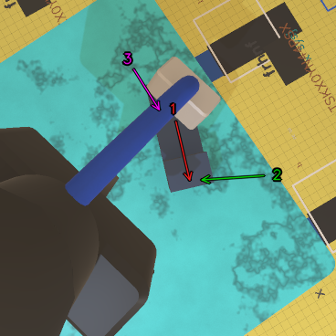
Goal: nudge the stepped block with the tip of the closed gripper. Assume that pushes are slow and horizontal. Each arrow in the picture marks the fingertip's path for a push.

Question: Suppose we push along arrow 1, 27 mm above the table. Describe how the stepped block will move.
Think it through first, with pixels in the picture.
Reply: The push goes from (175, 121) to (189, 179).
In the picture, it goes mostly down.
The center of mass is at (180, 144).
The push's line passes through the center of mass.
Pushing down, through the center of mass, slides it with almost no turn.
Answer: It slides along with almost no turn.
